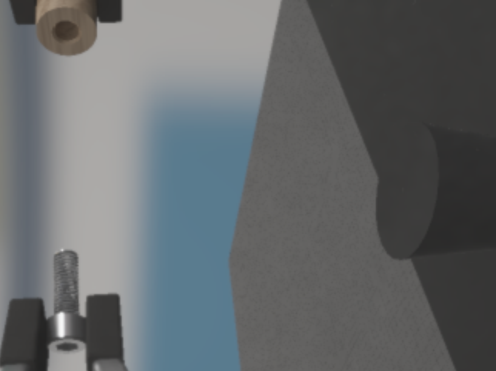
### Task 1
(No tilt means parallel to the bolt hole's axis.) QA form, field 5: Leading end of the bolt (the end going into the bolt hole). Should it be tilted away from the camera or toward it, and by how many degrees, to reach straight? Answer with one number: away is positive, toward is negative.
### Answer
-5°
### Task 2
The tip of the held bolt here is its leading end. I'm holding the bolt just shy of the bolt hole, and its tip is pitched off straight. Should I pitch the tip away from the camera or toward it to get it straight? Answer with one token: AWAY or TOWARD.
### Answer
TOWARD
